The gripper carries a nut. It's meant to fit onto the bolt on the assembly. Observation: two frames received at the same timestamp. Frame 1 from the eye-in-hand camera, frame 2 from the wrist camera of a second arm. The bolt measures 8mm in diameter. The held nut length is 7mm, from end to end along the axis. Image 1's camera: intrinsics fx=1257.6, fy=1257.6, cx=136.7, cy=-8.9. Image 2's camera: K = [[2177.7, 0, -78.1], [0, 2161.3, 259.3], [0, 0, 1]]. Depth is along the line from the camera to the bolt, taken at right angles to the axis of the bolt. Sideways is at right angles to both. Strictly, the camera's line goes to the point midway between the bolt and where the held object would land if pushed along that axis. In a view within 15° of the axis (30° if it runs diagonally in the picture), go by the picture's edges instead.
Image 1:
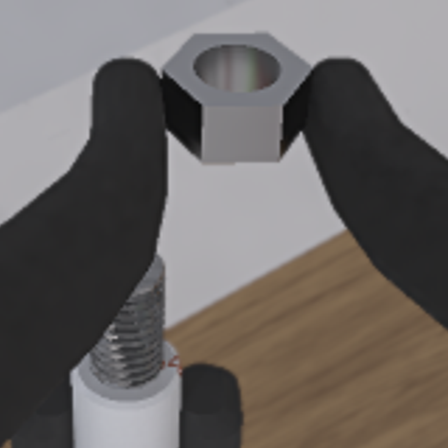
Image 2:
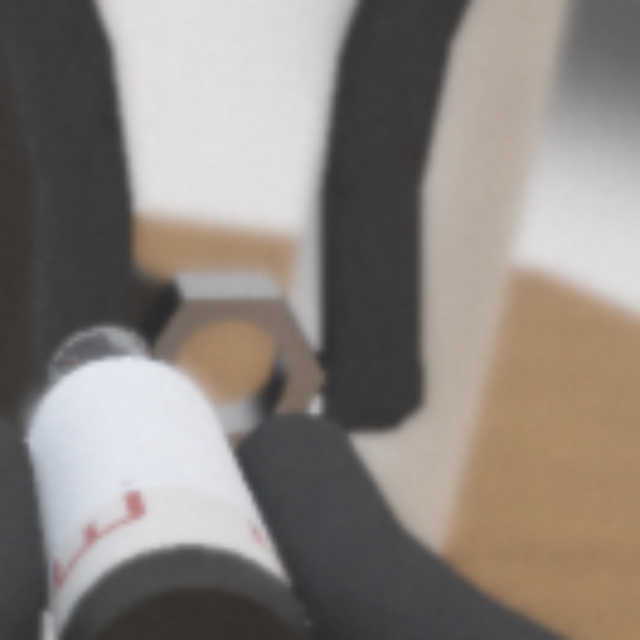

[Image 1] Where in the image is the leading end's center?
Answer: [233, 125]
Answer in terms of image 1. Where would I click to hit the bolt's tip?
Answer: [127, 265]
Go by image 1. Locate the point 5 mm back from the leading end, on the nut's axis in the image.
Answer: [236, 83]
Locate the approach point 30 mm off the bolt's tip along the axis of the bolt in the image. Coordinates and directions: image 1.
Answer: [129, 12]
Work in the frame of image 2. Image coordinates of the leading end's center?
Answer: [230, 377]
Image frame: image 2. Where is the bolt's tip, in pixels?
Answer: [104, 381]
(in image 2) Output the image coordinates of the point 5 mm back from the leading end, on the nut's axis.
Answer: [221, 359]
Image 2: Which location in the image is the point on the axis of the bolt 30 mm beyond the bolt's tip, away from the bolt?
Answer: [74, 274]
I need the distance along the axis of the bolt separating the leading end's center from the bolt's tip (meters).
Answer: 0.0145
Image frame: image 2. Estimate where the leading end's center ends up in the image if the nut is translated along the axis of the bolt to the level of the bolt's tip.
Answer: [260, 439]
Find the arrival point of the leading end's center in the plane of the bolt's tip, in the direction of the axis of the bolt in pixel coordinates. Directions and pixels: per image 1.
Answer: [227, 238]
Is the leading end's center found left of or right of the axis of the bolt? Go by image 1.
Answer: Right
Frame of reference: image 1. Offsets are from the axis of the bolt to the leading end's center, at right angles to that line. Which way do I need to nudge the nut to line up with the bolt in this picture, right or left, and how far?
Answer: Left, 10.2 mm
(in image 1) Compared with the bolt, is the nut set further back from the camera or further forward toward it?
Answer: Further back
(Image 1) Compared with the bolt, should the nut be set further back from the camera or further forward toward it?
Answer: Further forward
